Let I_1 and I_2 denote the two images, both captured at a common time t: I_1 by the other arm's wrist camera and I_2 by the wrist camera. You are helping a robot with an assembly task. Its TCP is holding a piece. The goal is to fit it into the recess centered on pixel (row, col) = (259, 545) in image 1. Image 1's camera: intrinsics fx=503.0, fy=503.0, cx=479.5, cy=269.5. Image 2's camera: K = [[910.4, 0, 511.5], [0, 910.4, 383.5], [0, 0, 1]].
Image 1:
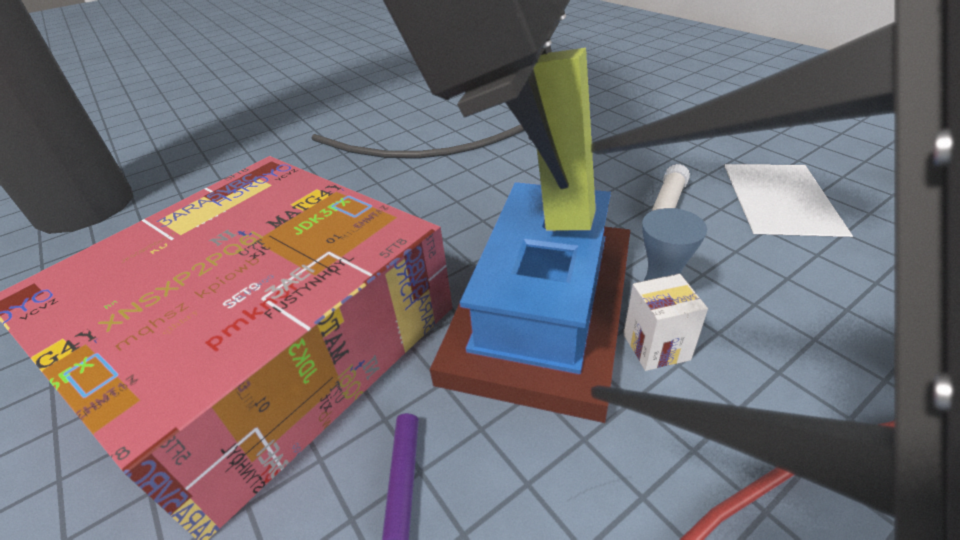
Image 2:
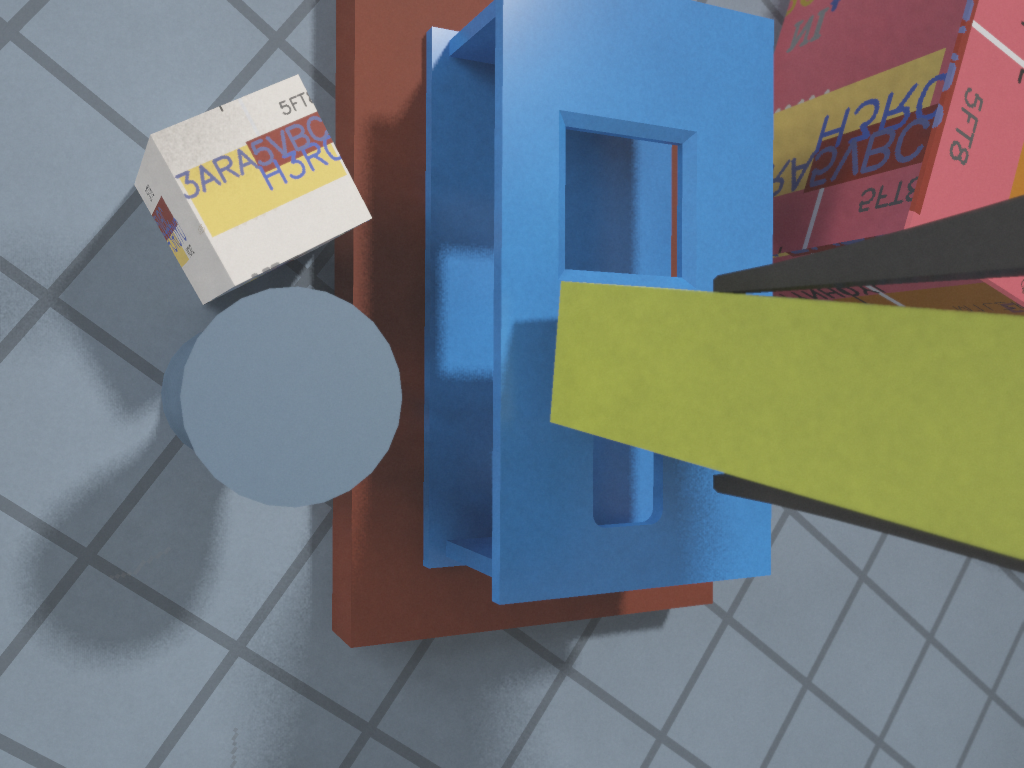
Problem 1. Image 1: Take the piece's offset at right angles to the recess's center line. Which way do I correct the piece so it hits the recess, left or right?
left
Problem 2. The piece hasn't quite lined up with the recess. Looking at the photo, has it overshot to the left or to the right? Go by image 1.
It has overshot to the right.
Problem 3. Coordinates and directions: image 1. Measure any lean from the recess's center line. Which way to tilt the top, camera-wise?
Toward the camera.
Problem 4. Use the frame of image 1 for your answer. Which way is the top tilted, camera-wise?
Away from the camera.
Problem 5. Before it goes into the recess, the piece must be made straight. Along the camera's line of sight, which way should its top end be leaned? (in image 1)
Toward the camera
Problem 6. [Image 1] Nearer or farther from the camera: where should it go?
nearer
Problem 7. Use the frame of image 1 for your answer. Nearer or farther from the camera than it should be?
farther
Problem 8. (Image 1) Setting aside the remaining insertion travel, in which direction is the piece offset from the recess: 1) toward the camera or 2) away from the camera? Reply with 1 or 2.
2
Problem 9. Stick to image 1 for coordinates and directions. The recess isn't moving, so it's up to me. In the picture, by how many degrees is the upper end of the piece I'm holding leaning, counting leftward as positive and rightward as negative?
7.4°
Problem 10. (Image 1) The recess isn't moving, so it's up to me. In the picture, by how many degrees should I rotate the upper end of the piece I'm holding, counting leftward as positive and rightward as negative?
-7.4°
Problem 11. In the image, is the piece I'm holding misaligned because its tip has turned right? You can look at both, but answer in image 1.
Yes
